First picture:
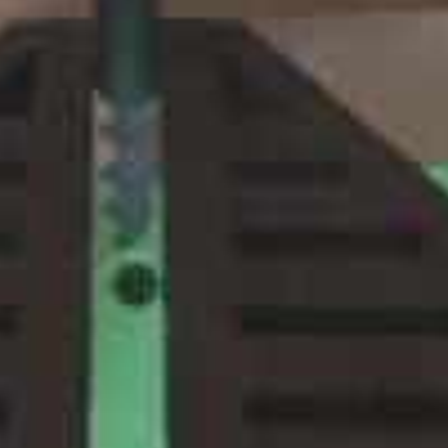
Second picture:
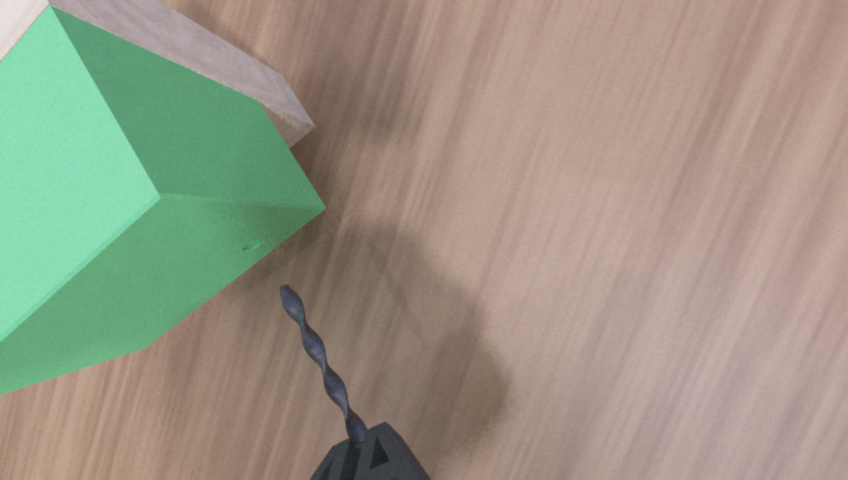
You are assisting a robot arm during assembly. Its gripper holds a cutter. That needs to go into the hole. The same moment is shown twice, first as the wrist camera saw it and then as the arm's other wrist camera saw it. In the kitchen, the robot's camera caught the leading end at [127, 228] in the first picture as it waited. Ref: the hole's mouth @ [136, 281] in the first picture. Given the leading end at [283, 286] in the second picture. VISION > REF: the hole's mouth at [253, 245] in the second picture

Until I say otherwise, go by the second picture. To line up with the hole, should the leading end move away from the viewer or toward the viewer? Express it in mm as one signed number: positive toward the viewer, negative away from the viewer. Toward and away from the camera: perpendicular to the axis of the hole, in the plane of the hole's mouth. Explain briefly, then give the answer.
The second picture: leading end at [283, 286], hole at [253, 245]
The first picture: leading end at [127, 228], hole at [136, 281]
Let g be the gap along the axis, d the offset away from the second picture's camera, and s the offset to the right in the second picture
s ≈ 1.0 mm
In the second picture it looks 10.5 mm out along the axis: 0.95 g + 0.31 d = 10.5
In the first picture it looks 0.7 mm across the axis (right is positive): 0.8 d - 0.6 s = 0.7
Solving: g = 10.5 mm, d = 1.6 mm
=> 1.6

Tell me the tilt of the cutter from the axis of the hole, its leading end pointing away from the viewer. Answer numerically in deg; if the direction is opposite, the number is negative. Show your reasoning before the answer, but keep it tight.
If it were straight, the cutter would be seen about 79° from end-on
It's seen about 81° from end-on
Its rear end leans 81 - 79 = 2° away from the viewer, so its leading end points toward the viewer
=> -2

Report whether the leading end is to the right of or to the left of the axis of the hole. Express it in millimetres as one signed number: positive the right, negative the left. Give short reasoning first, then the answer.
Leading end at [283, 286], hole at [253, 245]
Gap along the axis ≈ 10.5 mm
Pushed straight in, it lands at [259, 245]
Its miss has a component of 5.1 px to the right
Scale that way ≈ 5.04 px/mm
Offset = 5.1 / 5.04 = 1.0 mm
=> 1.0
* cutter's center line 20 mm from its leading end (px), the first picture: [126, 156]
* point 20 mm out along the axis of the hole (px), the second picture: [301, 326]
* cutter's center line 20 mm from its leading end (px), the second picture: [326, 371]
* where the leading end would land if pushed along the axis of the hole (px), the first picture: [137, 259]
